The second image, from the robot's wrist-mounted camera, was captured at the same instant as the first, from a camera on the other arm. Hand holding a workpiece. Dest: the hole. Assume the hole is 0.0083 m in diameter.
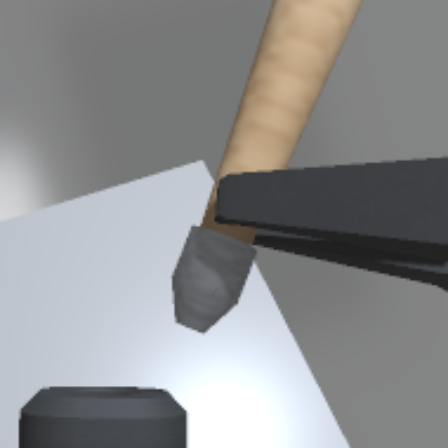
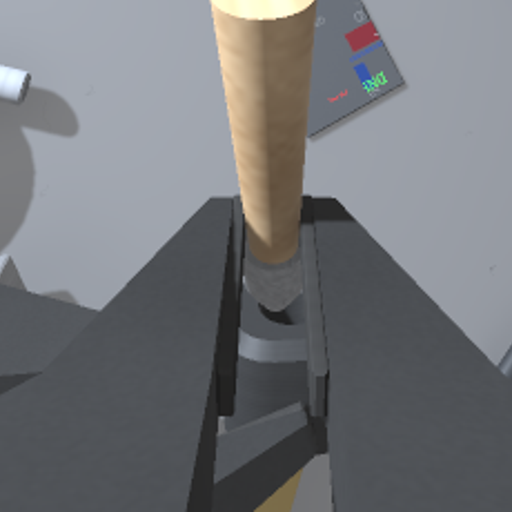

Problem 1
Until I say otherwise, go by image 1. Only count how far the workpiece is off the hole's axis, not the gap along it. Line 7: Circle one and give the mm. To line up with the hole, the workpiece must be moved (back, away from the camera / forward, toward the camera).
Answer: Back, away from the camera, 2.5 mm
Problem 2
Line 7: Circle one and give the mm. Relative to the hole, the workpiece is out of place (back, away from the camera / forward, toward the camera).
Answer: Forward, toward the camera, 2.5 mm
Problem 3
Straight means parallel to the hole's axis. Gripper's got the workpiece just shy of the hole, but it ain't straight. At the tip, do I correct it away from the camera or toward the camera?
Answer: Toward
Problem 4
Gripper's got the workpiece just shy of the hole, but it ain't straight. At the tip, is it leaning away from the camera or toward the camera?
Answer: Away
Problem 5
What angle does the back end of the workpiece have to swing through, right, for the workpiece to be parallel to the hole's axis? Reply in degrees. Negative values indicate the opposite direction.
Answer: -22
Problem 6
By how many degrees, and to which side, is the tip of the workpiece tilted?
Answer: 22° to the left
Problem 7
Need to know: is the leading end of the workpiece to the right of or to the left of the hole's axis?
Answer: right
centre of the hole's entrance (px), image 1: [102, 391]
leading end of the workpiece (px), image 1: [189, 328]
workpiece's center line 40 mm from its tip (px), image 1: [314, 6]
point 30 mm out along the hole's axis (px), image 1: [105, 137]
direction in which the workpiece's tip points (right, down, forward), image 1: [-0.37, 0.92, -0.08]
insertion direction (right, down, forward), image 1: [-0.01, 0.99, -0.16]
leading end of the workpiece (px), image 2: [275, 299]
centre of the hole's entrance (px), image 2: [289, 304]
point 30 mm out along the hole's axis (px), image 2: [291, 105]
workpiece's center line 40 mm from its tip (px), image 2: [265, 45]
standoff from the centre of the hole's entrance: 7.3 mm
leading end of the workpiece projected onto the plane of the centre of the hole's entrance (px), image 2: [275, 351]
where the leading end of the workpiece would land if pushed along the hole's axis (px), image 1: [190, 395]
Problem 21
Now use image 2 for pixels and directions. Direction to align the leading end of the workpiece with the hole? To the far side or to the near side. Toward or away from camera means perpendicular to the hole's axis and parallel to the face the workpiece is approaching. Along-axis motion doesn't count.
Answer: far side
